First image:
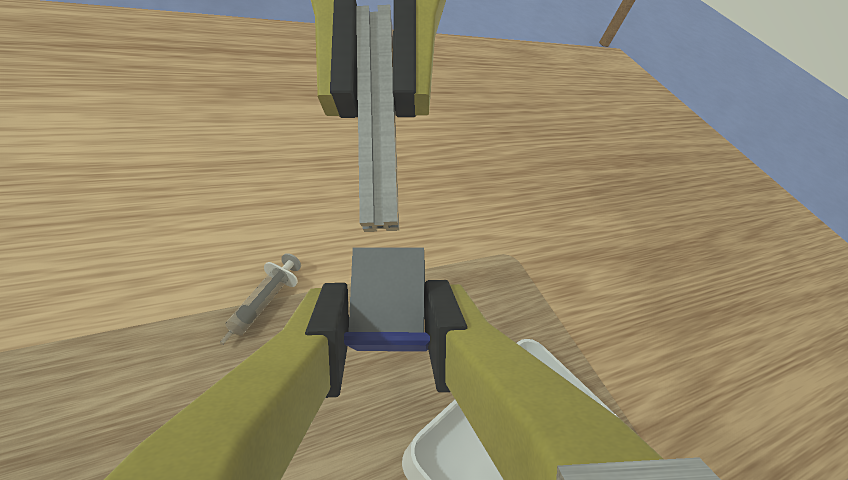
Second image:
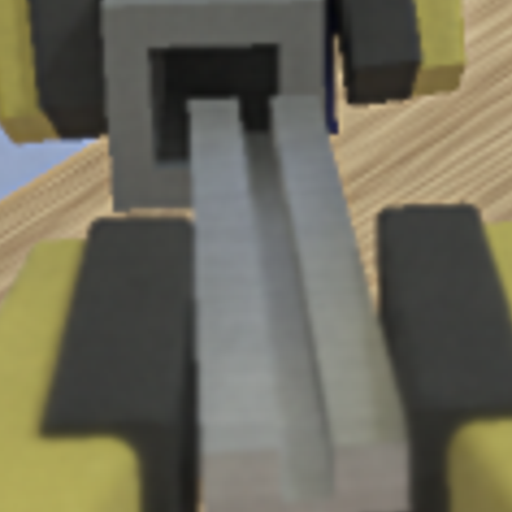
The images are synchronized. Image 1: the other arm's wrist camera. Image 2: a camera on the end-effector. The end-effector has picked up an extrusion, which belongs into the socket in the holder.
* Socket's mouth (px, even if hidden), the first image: (391, 256)
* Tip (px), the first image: (380, 226)
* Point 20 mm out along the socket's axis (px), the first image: (392, 187)
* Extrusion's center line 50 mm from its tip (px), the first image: (376, 64)
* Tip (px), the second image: (256, 159)
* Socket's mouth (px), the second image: (216, 107)
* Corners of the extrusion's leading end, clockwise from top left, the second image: (189, 100), (317, 94), (321, 216), (195, 223)
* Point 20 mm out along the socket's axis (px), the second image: (209, 196)
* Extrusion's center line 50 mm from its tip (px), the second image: (291, 410)
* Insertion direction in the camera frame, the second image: [-0.03, -0.30, 0.95]
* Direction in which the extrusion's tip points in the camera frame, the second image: [-0.08, -0.24, 0.97]
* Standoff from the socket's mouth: 8.8 mm
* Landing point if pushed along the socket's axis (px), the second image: (256, 122)
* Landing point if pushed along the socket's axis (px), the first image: (379, 257)

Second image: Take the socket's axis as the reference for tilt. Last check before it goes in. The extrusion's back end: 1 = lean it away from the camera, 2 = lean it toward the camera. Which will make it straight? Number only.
1

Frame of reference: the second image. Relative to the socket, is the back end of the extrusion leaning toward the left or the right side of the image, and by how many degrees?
Toward the right side, 2 degrees

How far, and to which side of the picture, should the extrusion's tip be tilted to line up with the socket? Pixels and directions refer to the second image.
2° to the right

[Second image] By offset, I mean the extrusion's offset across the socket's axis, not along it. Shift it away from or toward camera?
Toward

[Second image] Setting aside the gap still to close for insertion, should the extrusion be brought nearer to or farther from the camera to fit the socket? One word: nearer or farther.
nearer

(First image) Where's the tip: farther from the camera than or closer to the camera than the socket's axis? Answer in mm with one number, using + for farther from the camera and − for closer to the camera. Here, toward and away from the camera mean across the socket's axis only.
1.7

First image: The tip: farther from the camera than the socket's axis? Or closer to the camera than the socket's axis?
Farther
